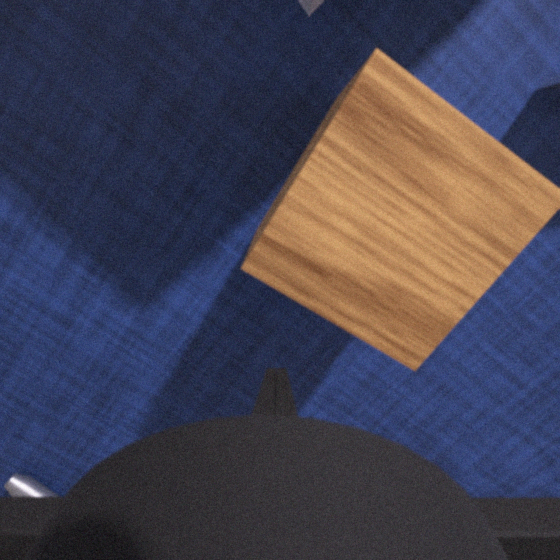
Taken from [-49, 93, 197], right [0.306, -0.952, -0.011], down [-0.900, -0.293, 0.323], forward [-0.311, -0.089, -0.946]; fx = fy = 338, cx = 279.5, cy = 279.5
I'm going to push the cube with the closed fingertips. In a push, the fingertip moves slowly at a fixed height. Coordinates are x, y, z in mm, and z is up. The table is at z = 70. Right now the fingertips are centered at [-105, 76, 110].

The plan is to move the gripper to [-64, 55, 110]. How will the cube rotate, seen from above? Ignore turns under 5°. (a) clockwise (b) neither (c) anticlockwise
c
